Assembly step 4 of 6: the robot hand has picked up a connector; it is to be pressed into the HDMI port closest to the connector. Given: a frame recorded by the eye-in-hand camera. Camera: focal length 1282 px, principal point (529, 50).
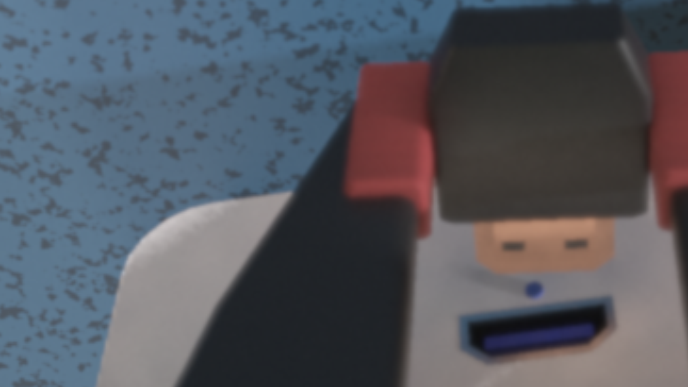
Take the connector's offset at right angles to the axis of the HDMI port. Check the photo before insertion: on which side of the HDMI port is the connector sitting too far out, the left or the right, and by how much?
The right, 2.1 mm

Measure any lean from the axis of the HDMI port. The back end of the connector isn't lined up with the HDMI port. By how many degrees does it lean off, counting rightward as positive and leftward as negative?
+5°

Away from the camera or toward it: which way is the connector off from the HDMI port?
away

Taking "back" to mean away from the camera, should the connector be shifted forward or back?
forward

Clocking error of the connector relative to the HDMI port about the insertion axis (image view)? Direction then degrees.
CW 3 deg

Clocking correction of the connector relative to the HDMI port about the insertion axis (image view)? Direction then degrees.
CCW 3 deg

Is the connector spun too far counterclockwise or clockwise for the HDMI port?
Clockwise
